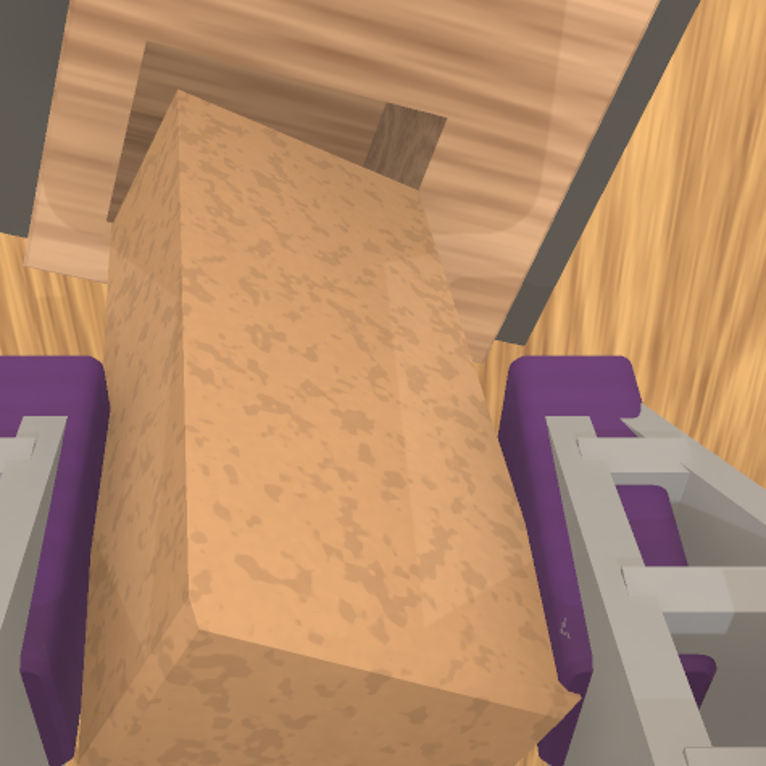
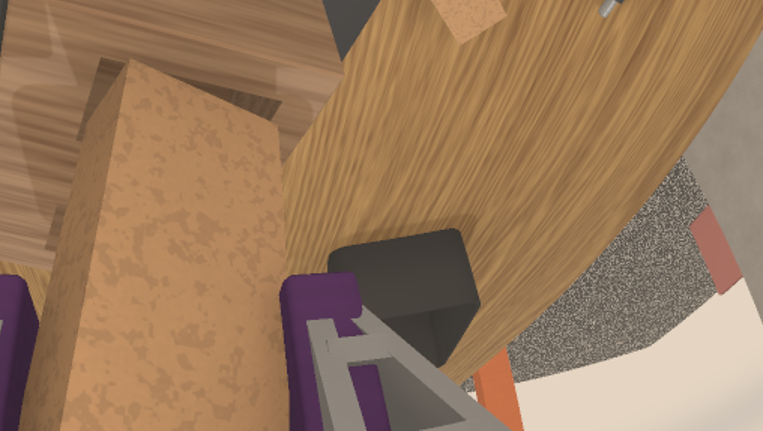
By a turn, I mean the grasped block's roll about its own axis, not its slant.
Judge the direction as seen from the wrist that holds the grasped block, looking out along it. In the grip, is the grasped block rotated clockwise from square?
Yes
